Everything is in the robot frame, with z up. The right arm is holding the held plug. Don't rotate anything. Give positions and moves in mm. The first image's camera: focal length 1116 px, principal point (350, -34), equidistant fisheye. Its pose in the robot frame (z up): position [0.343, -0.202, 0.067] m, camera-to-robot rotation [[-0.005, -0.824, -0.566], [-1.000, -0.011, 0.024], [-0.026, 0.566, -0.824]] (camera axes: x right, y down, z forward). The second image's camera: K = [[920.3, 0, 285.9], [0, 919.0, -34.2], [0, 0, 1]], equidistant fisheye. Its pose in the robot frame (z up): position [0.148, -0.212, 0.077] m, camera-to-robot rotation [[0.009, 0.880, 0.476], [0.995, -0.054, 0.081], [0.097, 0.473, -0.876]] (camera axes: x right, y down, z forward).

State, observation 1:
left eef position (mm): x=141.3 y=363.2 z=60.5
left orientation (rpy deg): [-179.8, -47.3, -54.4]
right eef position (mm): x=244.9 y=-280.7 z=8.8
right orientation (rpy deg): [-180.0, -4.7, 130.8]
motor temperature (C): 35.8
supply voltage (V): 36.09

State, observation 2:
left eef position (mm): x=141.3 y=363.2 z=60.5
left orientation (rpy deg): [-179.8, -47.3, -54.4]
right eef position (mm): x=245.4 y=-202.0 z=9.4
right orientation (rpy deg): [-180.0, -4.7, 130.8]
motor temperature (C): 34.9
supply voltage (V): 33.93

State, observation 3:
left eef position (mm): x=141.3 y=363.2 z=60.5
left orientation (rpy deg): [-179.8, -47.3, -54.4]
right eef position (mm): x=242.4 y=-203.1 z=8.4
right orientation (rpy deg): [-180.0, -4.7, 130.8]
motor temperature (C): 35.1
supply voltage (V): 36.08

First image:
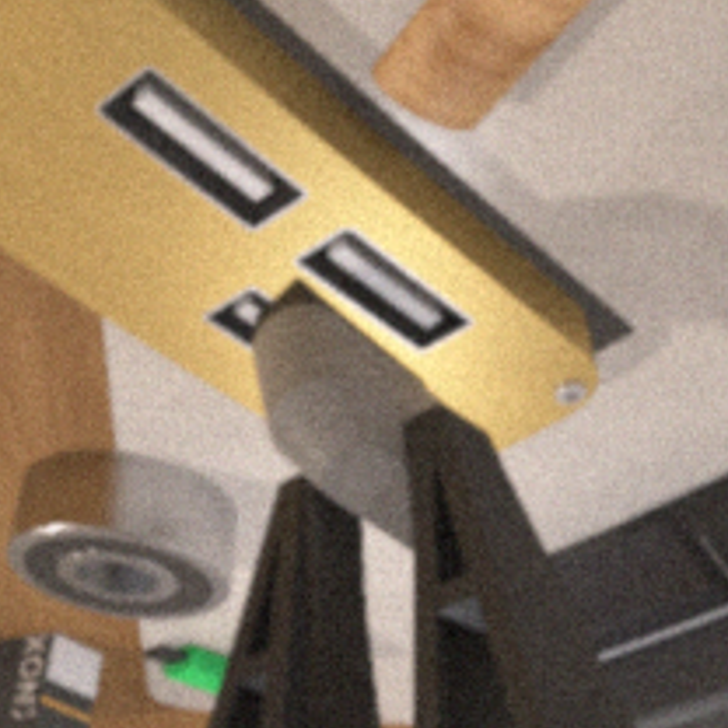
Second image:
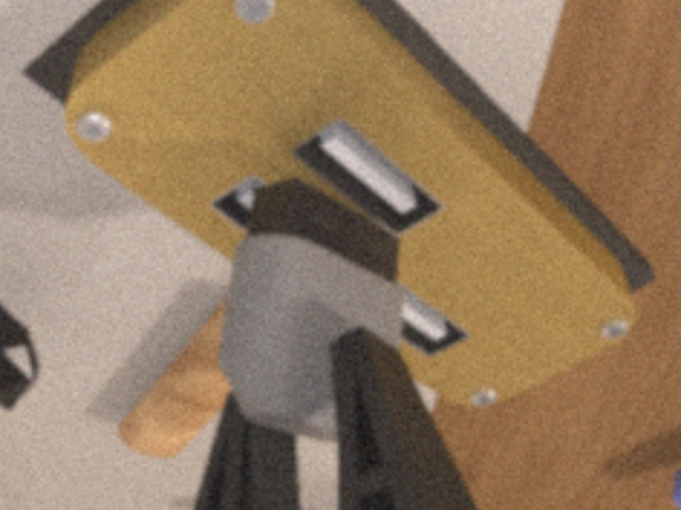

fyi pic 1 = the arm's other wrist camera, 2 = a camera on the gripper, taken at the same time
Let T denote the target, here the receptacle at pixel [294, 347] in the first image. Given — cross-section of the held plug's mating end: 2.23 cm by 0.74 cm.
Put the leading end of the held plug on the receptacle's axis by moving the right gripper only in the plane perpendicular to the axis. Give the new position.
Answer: x=239.4 y=-197.5 z=8.9
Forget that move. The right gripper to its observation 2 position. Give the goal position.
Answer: x=245.4 y=-202.0 z=9.4
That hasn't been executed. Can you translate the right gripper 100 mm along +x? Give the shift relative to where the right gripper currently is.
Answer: x=100.0 y=0.0 z=0.0
